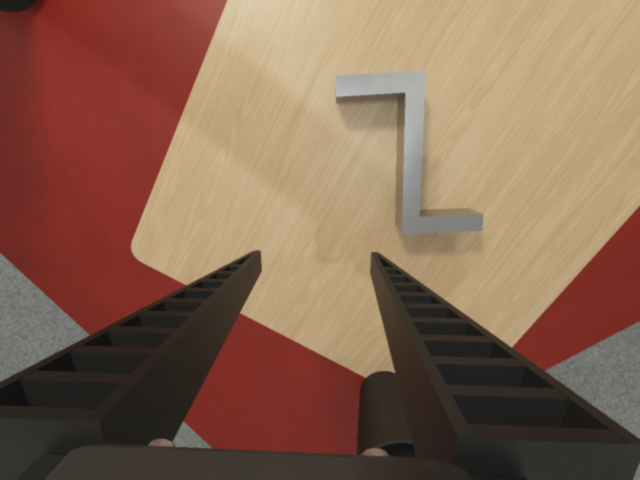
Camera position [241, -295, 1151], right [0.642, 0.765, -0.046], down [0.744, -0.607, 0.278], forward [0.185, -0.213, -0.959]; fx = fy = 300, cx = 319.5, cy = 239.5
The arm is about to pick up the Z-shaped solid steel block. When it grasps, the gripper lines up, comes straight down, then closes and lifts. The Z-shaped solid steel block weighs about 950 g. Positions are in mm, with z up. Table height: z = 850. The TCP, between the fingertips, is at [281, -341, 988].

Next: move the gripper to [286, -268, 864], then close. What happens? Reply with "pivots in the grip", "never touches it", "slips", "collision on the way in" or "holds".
holds

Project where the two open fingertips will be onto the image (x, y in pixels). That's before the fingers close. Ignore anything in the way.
[353, 172] and [421, 172]

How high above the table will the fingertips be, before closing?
14 mm
